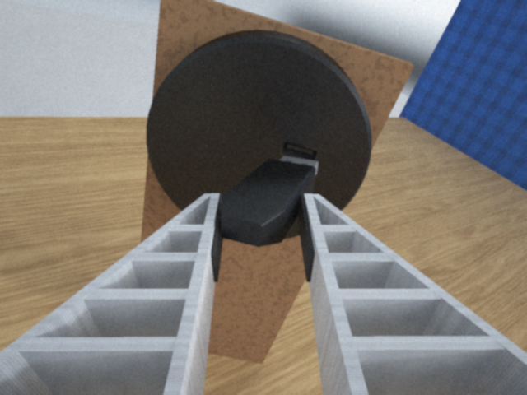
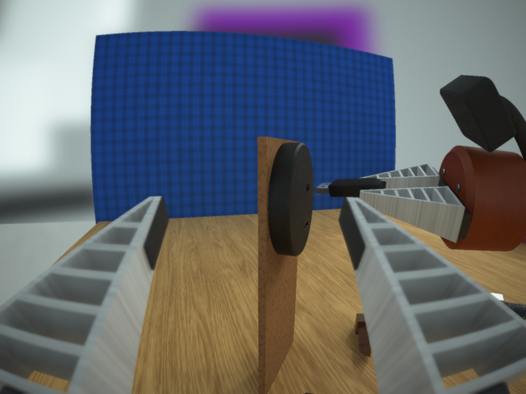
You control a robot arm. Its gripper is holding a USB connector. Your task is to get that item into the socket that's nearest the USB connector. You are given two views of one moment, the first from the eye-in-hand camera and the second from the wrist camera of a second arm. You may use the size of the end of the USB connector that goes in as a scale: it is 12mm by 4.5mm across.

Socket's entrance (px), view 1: (299,152)
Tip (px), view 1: (300,164)
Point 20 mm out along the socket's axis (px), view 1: (301,182)
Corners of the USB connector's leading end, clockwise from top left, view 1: (283,155), (318,161), (316,174), (282,168)
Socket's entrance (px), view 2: (307,187)
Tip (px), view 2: (318,188)
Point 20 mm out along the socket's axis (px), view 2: (333,188)
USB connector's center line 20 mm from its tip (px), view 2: (342,187)
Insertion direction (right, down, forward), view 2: [-0.93, -0.05, 0.36]
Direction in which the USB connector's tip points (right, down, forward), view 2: [-0.75, 0.00, 0.66]
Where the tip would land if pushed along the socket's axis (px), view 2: (307,187)
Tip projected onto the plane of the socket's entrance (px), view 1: (299,152)
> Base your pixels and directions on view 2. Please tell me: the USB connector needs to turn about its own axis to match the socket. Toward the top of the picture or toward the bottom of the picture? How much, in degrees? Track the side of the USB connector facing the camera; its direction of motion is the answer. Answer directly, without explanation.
14 degrees up
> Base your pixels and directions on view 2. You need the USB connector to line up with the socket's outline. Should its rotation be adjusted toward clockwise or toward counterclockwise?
It should be adjusted toward clockwise.
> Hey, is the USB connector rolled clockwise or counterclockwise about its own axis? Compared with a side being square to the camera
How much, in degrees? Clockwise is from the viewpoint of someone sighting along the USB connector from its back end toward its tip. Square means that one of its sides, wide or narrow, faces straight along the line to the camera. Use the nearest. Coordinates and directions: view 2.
Hard to tell from this view: probably between 1 degree clockwise and 29 degrees counterclockwise. A closer look or another angle would help.
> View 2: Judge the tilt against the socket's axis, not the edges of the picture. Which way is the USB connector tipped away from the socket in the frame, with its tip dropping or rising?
dropping
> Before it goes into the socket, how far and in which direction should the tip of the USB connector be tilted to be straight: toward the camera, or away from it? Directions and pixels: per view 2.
20° toward the camera
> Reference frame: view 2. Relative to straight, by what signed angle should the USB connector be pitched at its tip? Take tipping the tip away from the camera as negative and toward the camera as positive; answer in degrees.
+20°
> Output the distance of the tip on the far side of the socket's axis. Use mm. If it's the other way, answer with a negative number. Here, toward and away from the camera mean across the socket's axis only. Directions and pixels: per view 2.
0.1
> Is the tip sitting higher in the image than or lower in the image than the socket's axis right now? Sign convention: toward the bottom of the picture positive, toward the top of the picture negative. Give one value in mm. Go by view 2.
0.1
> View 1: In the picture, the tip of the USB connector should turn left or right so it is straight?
left
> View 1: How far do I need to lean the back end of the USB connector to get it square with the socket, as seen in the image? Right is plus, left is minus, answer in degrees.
16°
